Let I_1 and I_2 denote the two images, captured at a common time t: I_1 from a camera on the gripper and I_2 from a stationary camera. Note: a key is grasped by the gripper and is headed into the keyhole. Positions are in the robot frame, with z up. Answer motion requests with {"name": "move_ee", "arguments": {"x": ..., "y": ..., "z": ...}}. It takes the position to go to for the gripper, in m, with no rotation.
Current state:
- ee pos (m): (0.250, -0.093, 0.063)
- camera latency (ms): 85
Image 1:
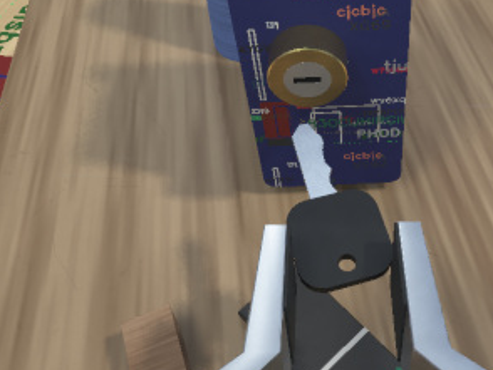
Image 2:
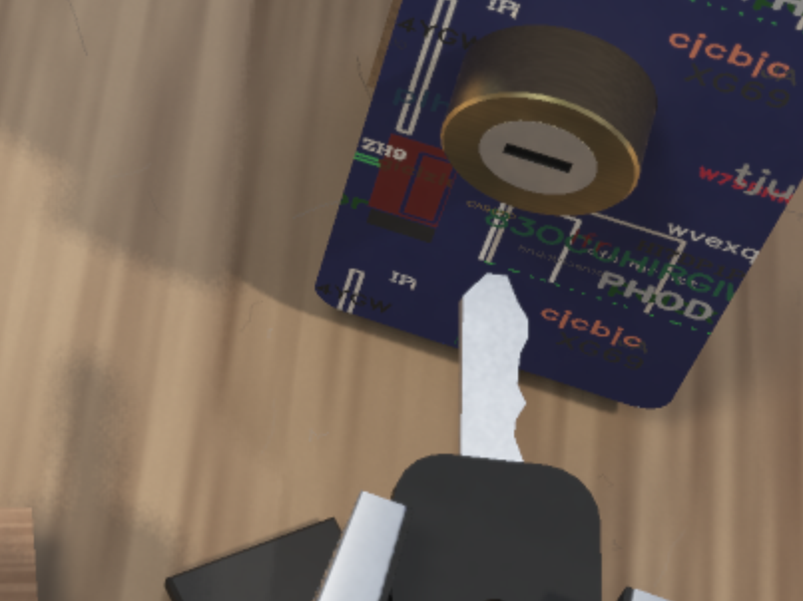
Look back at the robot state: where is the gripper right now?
(0.250, -0.093, 0.063)
